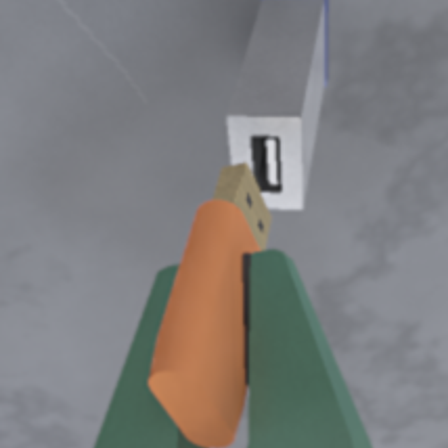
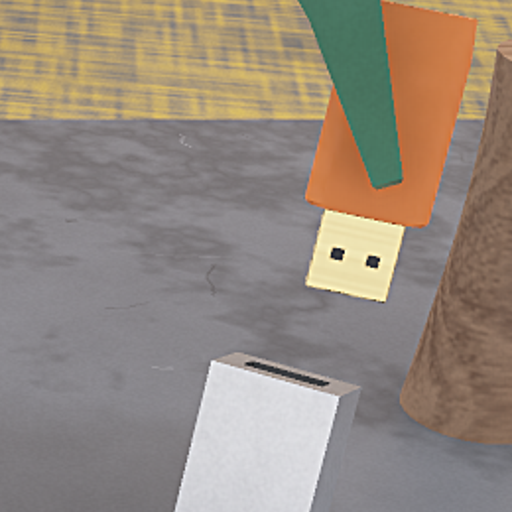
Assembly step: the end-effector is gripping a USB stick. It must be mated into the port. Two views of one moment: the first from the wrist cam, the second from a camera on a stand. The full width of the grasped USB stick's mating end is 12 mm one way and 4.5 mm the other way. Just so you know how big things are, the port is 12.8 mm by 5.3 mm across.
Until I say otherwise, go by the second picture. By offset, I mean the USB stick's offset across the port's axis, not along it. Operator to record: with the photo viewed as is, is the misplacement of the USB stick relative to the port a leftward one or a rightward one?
Rightward
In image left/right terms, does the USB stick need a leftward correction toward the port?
Yes
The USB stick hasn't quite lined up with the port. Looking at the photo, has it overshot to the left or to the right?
It has overshot to the right.
